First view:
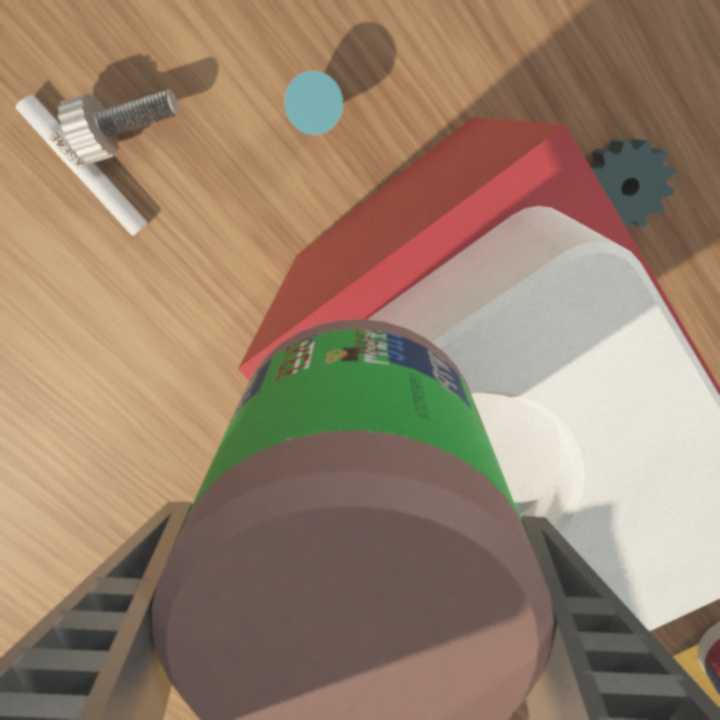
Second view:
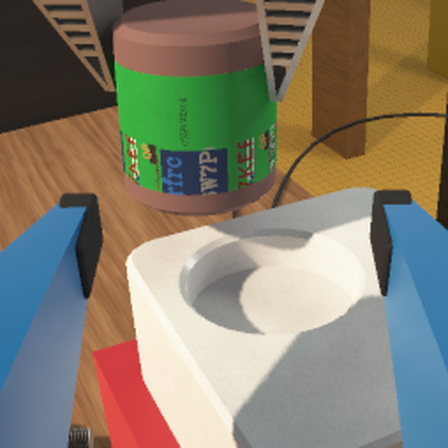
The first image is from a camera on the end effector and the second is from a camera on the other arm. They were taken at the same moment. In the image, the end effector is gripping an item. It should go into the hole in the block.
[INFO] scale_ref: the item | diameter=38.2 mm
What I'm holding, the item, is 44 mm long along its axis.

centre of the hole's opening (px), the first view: (472,488)
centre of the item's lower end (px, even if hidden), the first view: (357,425)
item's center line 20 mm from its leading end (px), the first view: (355,500)
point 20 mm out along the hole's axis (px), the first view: (492,563)
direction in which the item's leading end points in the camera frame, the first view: [0.01, -0.37, 0.93]
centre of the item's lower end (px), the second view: (200,183)
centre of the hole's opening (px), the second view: (271,276)
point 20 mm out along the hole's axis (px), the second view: (270,201)
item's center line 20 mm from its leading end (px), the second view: (197,109)
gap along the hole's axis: 11.6 mm
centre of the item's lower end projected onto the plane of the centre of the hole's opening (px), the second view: (203,222)
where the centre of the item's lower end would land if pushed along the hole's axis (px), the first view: (359,392)
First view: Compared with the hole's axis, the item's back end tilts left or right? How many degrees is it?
right, 0.9°
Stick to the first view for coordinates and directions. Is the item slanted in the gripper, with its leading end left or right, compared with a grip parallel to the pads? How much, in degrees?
left, 0.7°
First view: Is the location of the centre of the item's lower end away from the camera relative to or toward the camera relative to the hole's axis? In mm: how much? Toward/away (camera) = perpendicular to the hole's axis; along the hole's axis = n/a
toward, 24.1 mm
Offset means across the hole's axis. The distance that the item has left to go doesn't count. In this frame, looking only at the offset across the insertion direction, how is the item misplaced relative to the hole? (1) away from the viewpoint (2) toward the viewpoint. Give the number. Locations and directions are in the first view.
2
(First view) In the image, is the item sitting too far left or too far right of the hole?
Left
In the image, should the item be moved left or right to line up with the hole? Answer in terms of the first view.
Right
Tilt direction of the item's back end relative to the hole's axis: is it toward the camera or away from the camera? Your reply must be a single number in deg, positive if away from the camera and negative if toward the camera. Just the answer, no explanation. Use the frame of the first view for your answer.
-1.4
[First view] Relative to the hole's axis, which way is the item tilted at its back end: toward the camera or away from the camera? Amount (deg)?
toward, 1.4°
